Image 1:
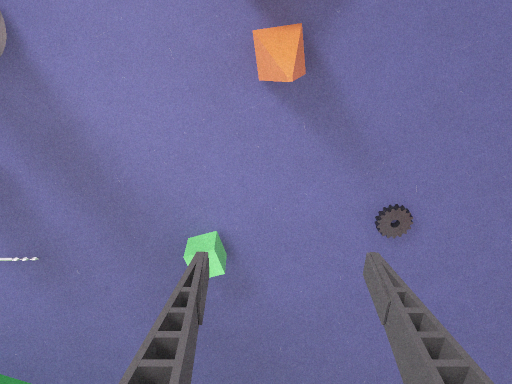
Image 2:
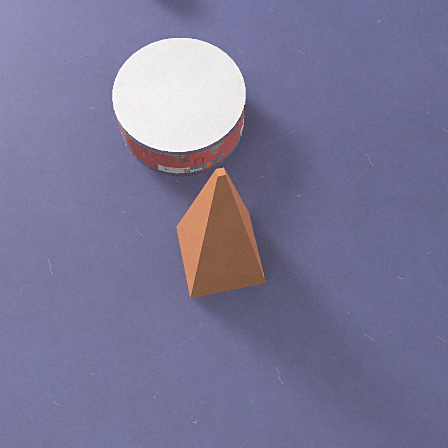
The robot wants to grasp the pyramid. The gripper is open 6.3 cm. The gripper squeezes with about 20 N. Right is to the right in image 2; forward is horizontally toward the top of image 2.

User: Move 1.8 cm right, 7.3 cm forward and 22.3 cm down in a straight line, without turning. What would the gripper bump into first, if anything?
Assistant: Nothing
